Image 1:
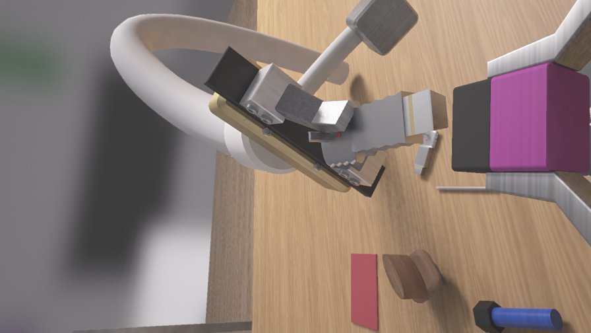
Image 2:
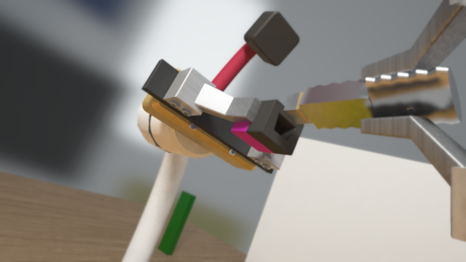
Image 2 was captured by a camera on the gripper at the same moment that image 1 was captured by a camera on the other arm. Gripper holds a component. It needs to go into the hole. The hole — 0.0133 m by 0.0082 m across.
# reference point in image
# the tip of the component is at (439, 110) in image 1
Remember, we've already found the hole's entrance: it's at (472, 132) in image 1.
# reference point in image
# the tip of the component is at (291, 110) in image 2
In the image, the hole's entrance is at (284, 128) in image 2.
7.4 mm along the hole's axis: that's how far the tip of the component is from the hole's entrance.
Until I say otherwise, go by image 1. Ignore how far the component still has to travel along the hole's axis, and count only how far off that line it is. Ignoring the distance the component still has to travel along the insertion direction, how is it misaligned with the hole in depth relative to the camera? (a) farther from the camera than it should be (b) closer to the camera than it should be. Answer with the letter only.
b
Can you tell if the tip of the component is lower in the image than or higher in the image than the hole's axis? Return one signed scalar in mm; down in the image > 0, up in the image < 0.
-7.9
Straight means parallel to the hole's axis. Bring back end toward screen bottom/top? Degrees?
Toward screen top, 3°
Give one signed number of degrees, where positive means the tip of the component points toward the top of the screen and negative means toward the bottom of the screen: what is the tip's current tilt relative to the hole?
3
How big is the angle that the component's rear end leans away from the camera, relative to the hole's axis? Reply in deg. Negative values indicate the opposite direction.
-6
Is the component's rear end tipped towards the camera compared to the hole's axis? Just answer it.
Yes
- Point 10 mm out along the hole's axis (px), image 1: (443, 135)
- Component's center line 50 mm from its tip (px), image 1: (336, 137)
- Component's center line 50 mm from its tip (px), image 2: (428, 98)
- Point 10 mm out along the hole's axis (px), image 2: (301, 128)
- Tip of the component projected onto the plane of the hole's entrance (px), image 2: (279, 111)
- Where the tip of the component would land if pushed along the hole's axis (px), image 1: (461, 106)
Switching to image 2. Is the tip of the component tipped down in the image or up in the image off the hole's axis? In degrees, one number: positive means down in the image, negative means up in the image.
2
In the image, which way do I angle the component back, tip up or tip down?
Tip up
